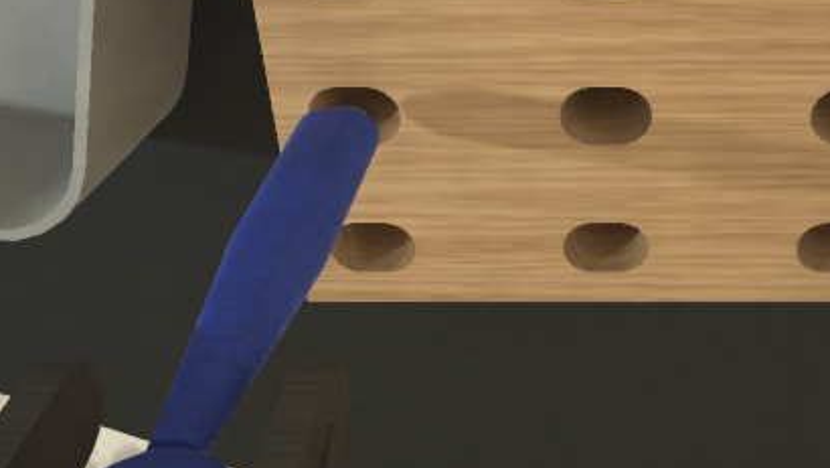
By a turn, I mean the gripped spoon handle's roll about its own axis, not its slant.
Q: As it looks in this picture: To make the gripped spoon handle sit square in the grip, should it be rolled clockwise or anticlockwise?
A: clockwise
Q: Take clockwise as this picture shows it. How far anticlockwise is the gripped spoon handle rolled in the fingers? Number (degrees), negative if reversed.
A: 4
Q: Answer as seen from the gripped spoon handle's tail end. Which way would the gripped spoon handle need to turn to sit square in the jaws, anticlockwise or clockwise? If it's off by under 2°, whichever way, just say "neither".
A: clockwise
